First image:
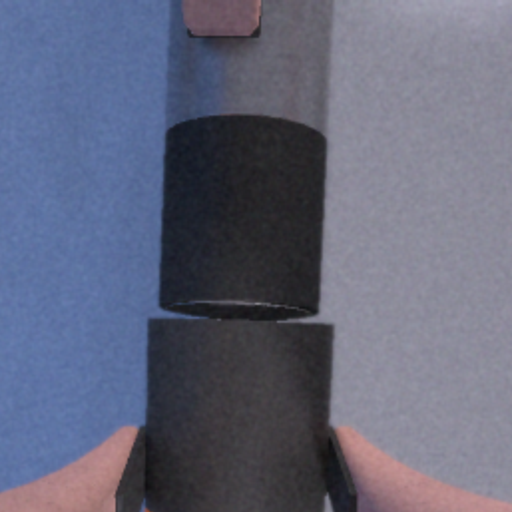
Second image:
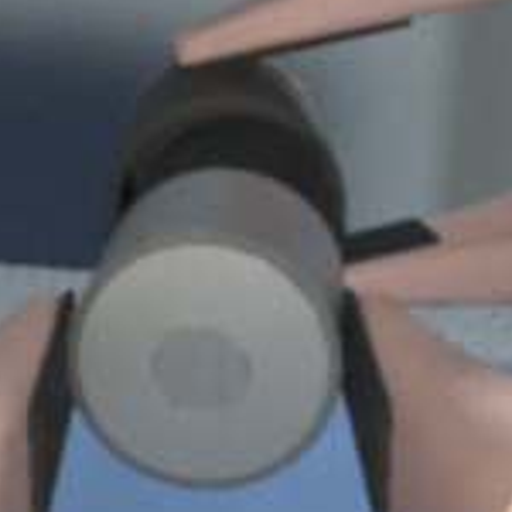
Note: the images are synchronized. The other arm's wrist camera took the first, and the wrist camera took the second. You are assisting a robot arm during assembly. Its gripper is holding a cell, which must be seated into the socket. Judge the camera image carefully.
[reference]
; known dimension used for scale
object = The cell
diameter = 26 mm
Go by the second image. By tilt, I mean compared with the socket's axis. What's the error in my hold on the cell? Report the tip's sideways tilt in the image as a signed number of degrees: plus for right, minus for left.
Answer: 6°

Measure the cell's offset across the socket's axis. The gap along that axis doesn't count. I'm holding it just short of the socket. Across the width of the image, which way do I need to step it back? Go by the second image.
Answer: To the left.
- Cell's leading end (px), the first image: [238, 312]
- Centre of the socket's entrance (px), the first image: [241, 320]
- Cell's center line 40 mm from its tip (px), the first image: [249, 57]
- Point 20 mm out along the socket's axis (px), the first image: [245, 194]
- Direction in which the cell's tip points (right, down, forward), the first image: [-0.04, 1.00, 0.06]
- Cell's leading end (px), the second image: [242, 217]
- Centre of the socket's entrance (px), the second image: [225, 214]
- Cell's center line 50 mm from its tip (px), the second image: [202, 366]
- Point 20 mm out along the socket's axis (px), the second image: [227, 261]
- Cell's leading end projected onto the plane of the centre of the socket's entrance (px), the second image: [242, 214]
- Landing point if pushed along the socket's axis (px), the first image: [238, 320]
